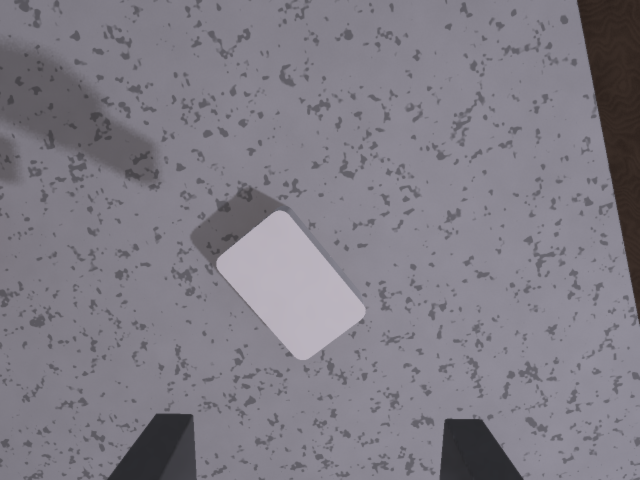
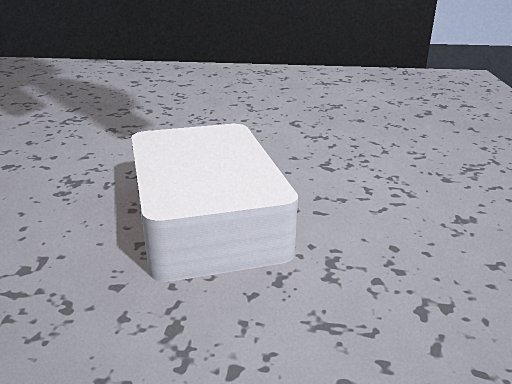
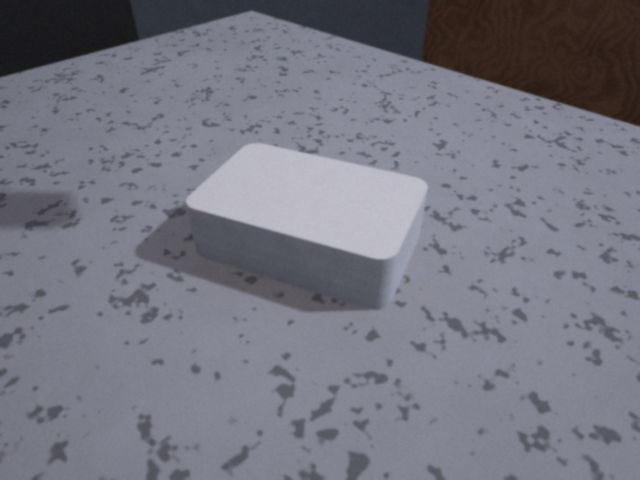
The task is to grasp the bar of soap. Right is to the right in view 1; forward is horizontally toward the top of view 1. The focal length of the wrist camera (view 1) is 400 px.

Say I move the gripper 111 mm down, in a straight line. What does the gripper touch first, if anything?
Nothing

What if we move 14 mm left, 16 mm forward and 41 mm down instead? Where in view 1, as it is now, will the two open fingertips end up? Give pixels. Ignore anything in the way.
(189, 328) and (370, 332)

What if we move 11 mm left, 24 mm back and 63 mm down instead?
(219, 395) and (369, 397)

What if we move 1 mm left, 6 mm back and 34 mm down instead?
(224, 396) and (408, 399)

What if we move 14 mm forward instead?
(191, 401) and (444, 405)
